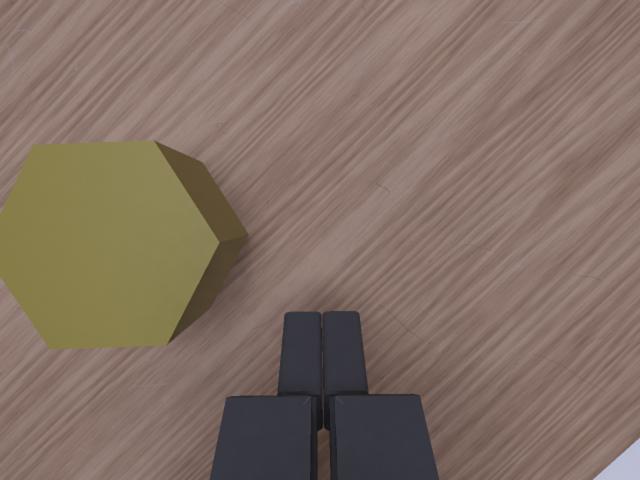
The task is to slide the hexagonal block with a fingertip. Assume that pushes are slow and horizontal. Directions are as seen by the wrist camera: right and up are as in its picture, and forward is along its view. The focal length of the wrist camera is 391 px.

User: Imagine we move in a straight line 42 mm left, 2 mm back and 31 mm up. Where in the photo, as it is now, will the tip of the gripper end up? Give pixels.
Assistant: [170, 219]

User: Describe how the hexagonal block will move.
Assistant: It slides, and turns counterclockwise by about 30° (seen from above).

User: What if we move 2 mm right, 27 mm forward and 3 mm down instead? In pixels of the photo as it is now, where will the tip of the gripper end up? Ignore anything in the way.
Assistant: [328, 320]

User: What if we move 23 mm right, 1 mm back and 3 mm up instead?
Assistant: [404, 320]

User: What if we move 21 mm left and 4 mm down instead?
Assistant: [247, 346]
